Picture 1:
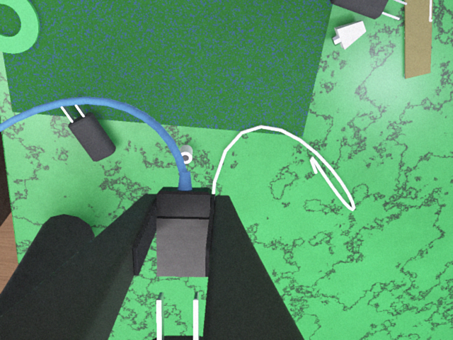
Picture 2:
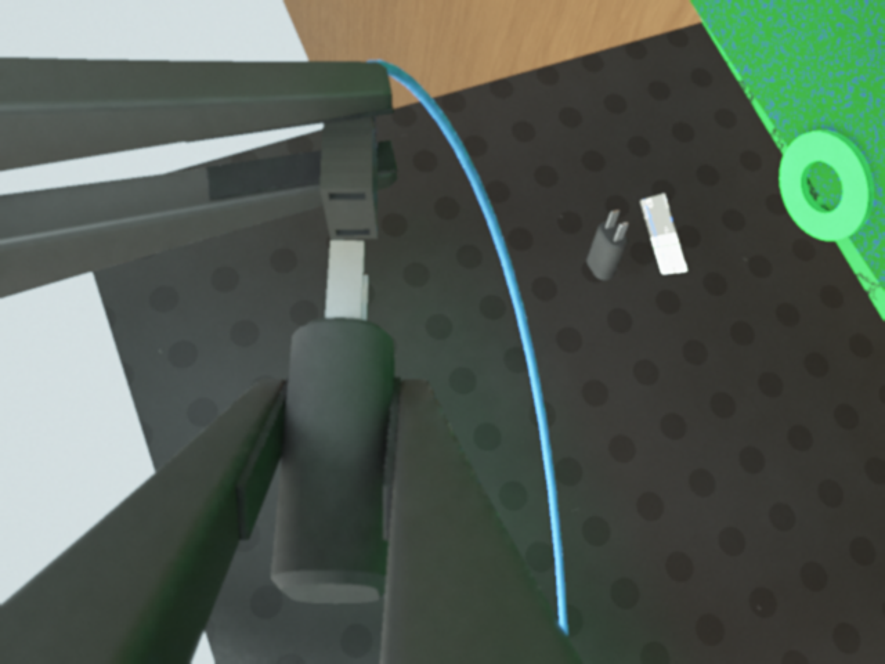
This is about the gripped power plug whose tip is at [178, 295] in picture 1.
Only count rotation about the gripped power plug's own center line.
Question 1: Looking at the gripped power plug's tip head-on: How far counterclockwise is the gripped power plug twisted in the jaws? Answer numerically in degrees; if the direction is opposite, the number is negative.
0
